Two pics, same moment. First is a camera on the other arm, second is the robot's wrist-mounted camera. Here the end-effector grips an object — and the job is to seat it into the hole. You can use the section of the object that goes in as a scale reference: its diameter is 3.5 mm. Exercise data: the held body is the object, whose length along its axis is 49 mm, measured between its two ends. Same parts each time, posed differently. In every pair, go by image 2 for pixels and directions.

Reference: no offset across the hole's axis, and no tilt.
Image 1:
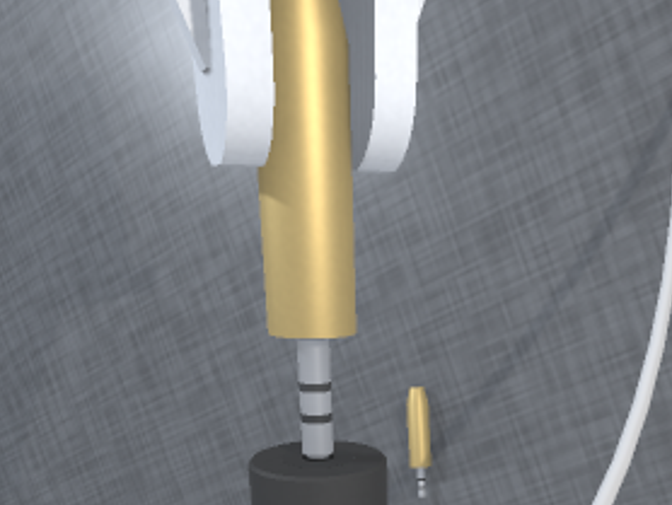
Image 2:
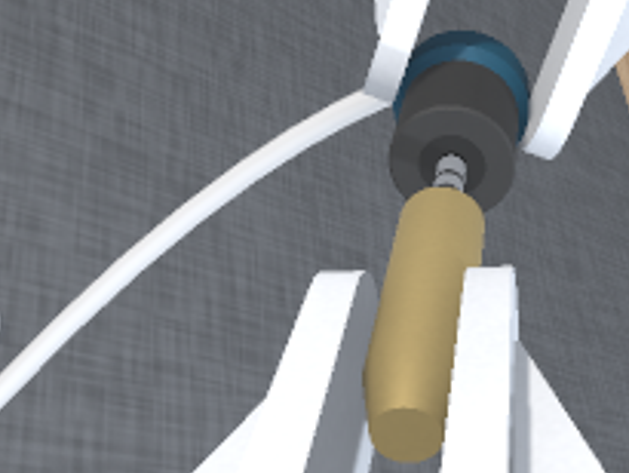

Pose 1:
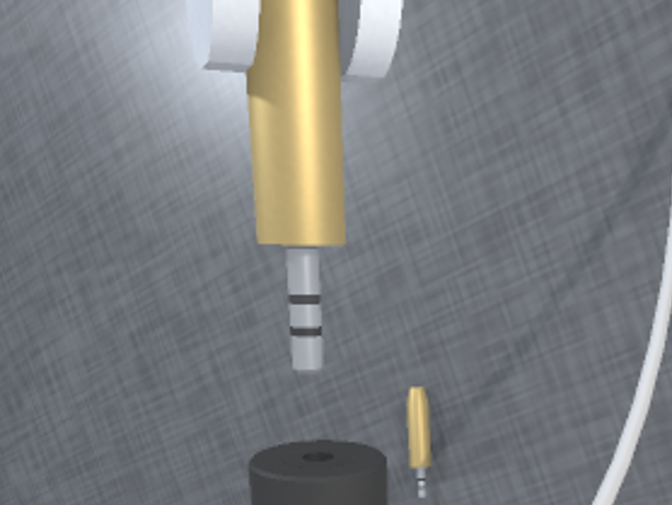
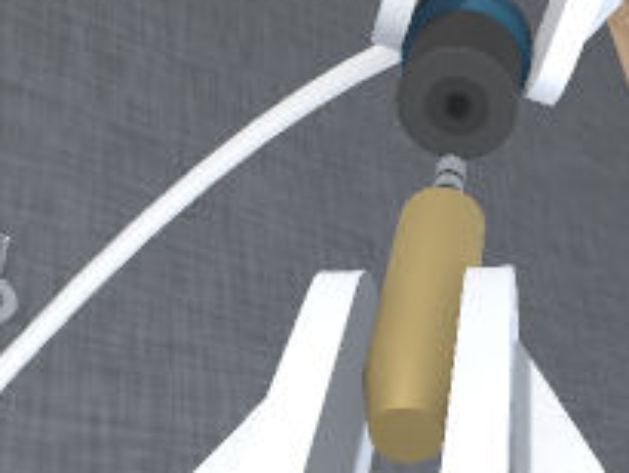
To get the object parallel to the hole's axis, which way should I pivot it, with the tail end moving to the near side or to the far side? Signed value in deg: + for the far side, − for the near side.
0
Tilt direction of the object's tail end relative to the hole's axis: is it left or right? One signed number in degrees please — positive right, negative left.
0
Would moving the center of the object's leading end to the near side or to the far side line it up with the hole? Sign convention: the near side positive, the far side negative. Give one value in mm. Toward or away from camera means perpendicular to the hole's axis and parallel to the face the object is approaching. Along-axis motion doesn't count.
+3.9
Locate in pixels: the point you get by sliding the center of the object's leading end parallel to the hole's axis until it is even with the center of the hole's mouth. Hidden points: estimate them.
x=457, y=134

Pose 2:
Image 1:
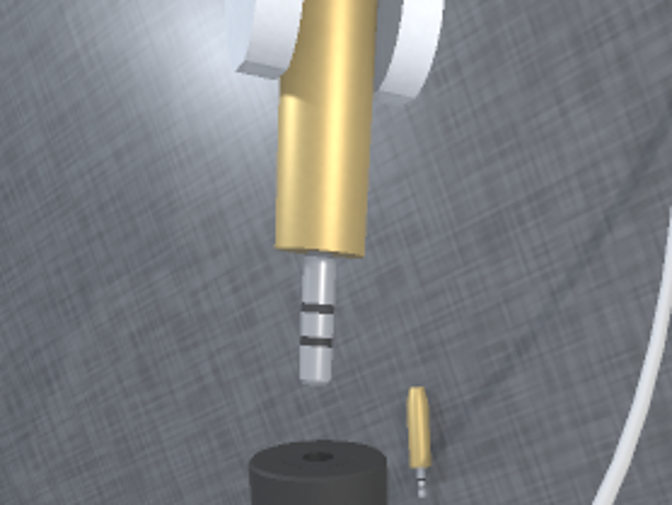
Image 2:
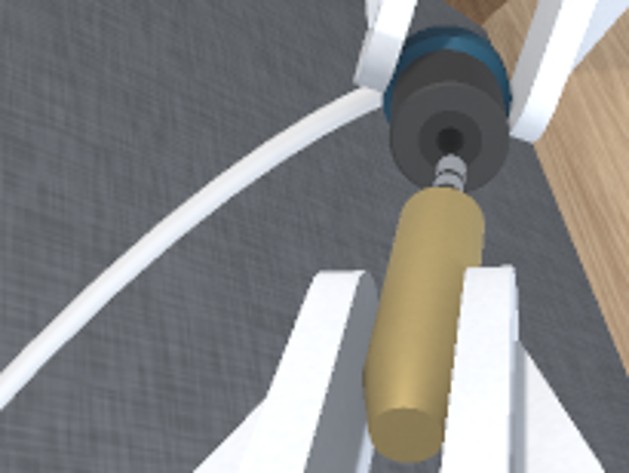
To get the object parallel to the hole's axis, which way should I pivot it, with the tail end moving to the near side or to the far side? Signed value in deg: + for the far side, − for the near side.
-5
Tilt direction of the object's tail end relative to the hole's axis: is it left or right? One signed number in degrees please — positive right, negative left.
-6
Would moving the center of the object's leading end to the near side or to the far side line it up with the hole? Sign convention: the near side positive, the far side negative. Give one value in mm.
+0.1
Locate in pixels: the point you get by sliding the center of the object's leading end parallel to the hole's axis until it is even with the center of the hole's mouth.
x=450, y=141

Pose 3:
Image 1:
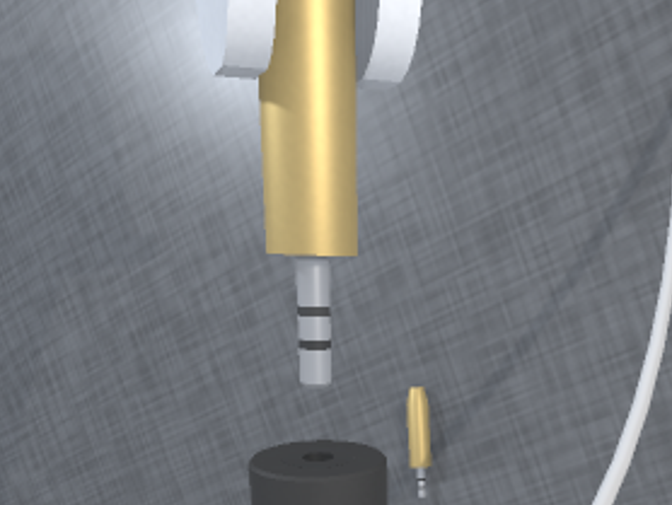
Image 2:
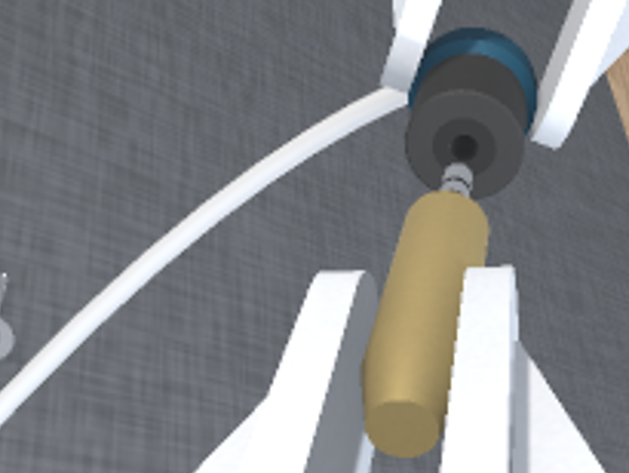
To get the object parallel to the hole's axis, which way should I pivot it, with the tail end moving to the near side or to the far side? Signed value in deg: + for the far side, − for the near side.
-1
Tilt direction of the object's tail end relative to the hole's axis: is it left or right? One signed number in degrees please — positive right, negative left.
-1
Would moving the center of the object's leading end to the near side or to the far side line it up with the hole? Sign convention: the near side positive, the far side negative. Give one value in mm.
0.0
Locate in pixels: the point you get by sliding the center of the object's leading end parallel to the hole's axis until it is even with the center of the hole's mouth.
x=463, y=147

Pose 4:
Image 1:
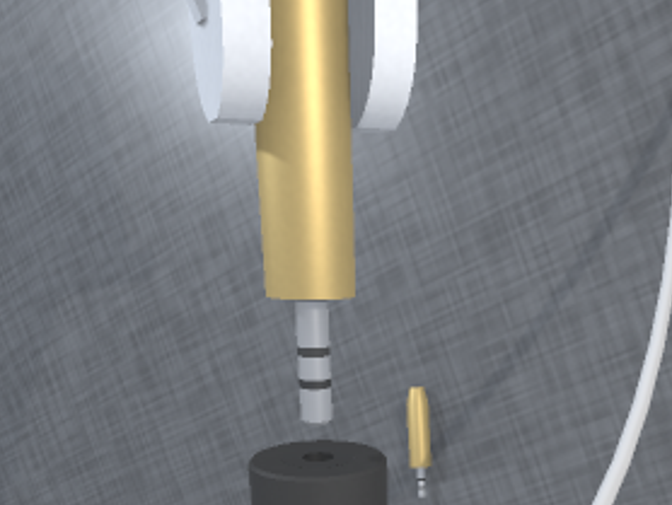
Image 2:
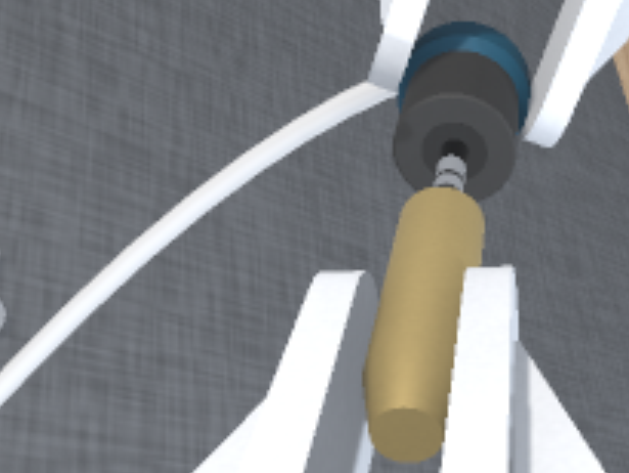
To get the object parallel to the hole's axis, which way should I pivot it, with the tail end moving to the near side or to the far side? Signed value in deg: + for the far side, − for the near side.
0
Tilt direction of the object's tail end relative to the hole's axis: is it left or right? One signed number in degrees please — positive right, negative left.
0
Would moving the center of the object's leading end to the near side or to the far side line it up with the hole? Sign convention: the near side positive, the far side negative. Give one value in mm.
-0.1
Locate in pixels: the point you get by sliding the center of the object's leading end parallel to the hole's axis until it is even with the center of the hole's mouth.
x=454, y=151

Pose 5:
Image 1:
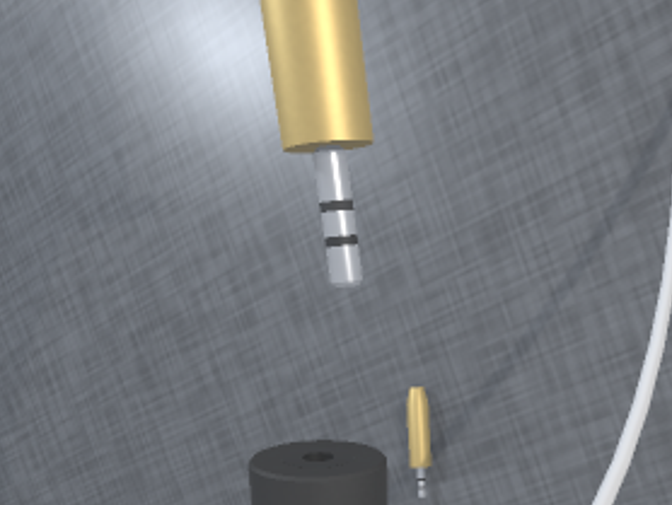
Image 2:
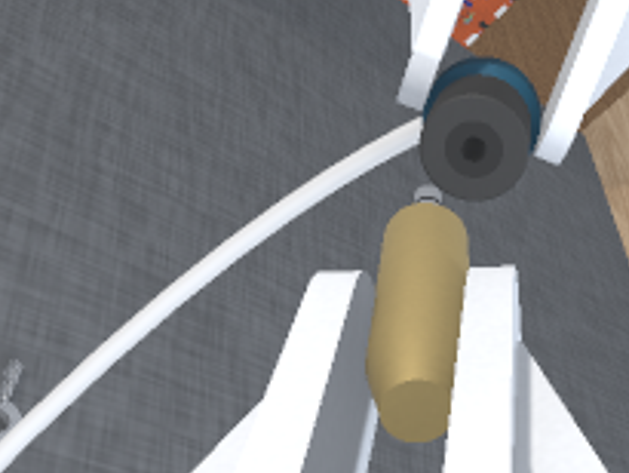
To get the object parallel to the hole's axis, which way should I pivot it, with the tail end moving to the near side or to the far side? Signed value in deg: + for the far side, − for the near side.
-2
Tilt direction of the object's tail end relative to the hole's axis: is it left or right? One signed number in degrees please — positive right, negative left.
+6
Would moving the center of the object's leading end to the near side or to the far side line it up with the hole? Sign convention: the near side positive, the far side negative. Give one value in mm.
+2.5
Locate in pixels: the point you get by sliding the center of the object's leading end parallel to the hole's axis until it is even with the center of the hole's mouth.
x=443, y=156
